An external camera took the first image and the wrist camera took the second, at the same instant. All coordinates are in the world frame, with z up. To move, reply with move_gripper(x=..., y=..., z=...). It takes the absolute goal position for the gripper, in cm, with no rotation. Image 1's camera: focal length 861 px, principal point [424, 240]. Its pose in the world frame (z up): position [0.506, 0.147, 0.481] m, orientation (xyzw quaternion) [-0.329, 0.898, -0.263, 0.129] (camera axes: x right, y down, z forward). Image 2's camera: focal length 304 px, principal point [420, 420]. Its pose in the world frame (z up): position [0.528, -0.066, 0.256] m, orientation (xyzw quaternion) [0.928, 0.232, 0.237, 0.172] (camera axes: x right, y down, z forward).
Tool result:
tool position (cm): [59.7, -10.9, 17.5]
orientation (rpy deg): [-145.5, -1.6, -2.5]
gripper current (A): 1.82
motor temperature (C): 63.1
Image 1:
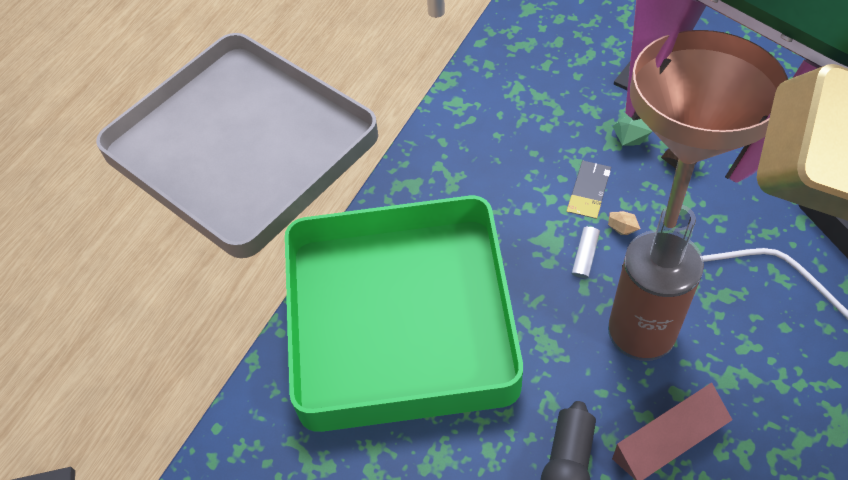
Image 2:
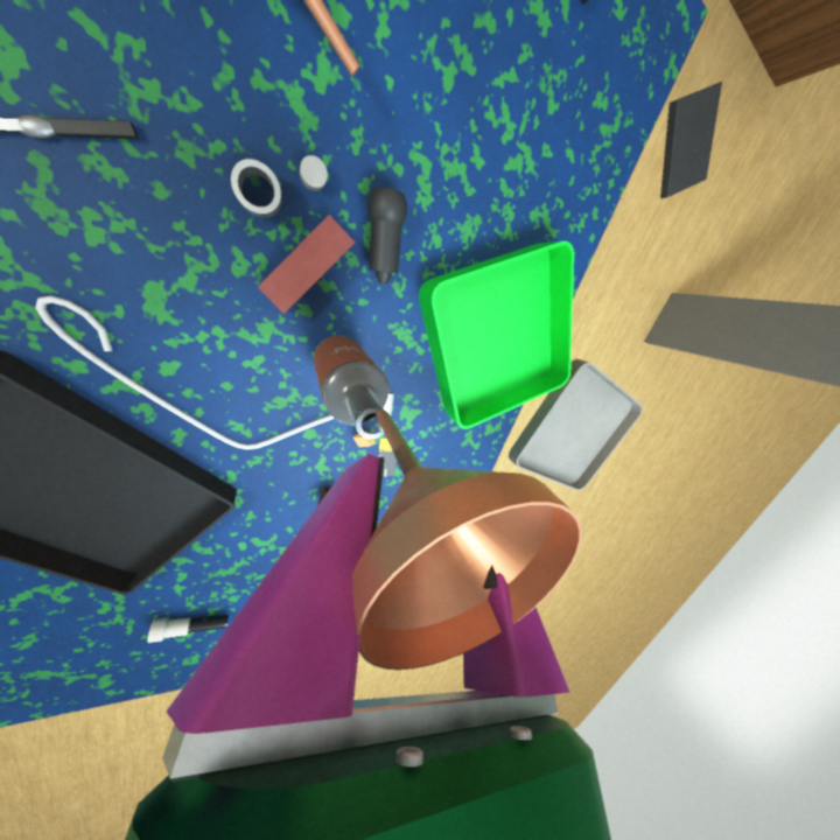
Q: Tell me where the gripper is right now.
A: [59.7, -10.9, 17.5]

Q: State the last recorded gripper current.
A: 1.82 A

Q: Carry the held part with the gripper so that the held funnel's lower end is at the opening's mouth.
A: move_gripper(x=59.6, y=-11.6, z=17.3)

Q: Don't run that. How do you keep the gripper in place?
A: move_gripper(x=59.7, y=-10.9, z=17.5)
